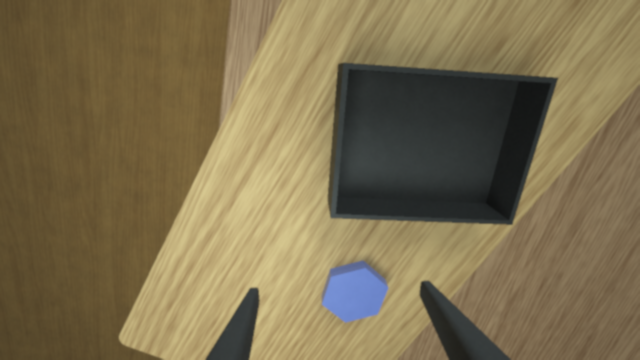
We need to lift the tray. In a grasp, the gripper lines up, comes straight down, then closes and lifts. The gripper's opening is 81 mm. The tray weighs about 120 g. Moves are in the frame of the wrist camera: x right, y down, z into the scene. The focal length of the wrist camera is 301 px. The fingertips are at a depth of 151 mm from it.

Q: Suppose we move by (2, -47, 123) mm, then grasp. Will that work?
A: Yes
